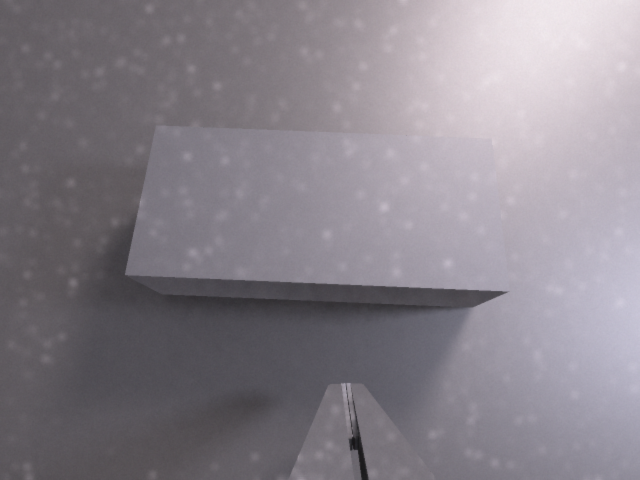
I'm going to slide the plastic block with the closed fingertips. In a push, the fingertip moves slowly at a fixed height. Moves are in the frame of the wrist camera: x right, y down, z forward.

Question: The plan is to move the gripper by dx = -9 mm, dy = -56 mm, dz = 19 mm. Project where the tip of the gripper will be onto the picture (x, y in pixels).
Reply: (320, 235)

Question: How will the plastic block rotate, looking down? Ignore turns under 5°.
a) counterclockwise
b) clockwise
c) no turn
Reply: c

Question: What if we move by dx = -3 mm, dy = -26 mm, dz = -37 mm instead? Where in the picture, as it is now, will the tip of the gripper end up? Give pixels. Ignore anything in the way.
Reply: (344, 343)

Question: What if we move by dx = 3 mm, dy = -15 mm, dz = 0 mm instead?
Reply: (353, 346)
